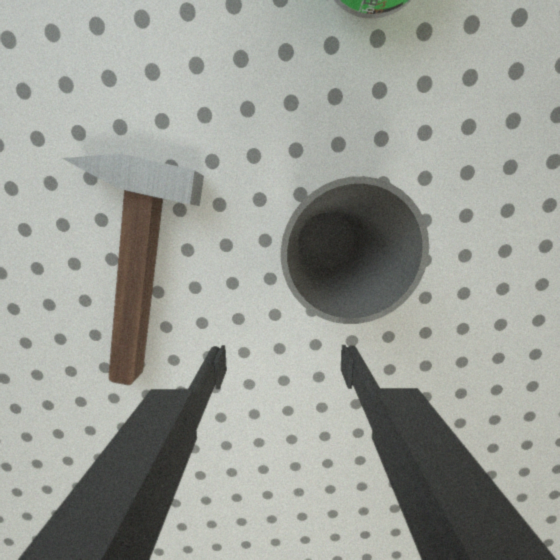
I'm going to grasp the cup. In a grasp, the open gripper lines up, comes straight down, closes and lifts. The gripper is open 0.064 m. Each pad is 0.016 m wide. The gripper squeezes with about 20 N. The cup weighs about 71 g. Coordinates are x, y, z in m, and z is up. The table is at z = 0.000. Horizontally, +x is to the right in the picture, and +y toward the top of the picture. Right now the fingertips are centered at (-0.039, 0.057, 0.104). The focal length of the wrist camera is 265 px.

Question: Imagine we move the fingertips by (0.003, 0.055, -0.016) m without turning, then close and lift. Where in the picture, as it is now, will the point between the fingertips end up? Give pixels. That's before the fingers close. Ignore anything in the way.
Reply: (289, 255)

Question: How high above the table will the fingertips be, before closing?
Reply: 0.087 m

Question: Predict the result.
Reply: It's held firmly, and lifts cleanly.

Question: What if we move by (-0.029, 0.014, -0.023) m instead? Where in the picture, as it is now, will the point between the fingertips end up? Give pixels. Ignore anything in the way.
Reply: (237, 318)

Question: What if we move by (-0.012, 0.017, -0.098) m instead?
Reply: (269, 285)

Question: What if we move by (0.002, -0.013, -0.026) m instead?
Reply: (286, 355)

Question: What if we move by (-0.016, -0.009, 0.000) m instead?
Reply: (255, 371)

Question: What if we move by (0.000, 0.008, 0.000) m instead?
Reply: (283, 343)

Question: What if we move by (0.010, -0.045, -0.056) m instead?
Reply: (296, 373)

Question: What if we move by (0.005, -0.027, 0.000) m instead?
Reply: (292, 399)

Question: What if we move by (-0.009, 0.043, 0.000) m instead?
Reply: (267, 282)
